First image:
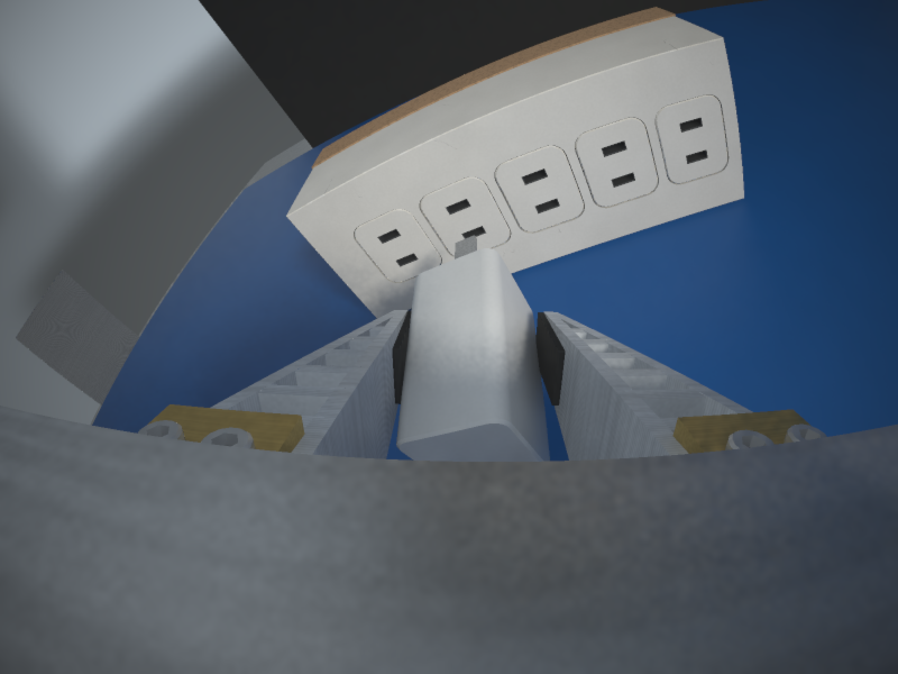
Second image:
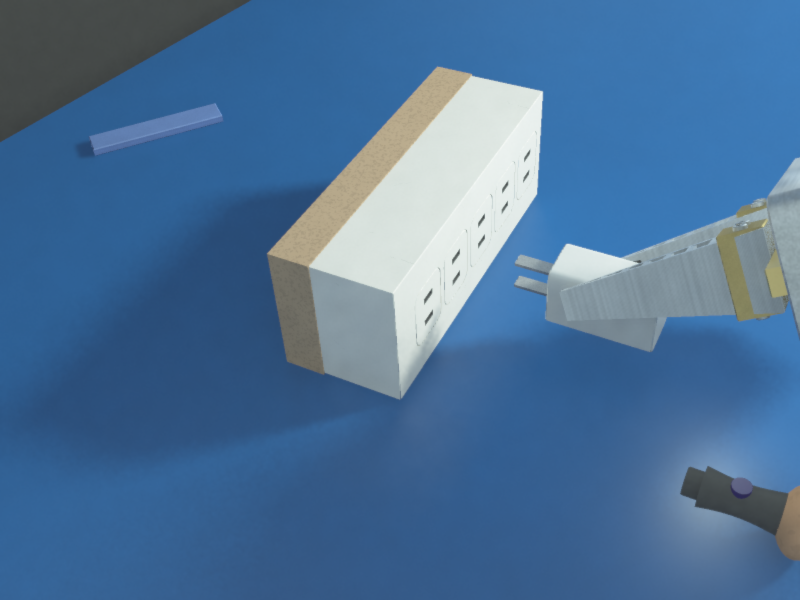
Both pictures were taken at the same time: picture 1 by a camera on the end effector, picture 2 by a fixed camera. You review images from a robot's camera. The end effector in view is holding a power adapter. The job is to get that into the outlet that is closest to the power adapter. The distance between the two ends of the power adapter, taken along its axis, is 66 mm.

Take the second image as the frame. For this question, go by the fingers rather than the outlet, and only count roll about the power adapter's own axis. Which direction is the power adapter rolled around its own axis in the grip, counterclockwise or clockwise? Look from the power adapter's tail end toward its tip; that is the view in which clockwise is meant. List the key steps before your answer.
Across its tip, its midline runs from (516, 282) to (517, 258)
Square in the fingers, that would run from (513, 285) to (519, 255)
So it's rolled about 28° counterclockwise
So: counterclockwise

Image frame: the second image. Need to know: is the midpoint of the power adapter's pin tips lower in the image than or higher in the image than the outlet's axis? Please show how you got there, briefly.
Tip at (516, 270), outlet at (456, 267)
Gap along the axis ≈ 27.3 mm
Pushed straight in, it lands at (460, 254)
Its miss has a component of 14.1 px up in the image
Scale that way ≈ 2.21 px/mm
Offset = 14.1 / 2.21 = 6.4 mm
So: higher
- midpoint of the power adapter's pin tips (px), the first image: (475, 255)
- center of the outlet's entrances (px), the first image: (466, 220)
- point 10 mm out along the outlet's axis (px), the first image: (466, 236)
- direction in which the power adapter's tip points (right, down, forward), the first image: [0.03, -0.76, 0.65]
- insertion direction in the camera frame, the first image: [0.03, -0.76, 0.65]
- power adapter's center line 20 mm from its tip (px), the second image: (559, 283)
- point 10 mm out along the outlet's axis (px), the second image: (476, 273)
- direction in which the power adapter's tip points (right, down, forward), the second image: [-0.89, -0.28, 0.36]
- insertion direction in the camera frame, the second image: [-0.89, -0.28, 0.36]
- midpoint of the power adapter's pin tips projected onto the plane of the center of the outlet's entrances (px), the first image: (474, 206)
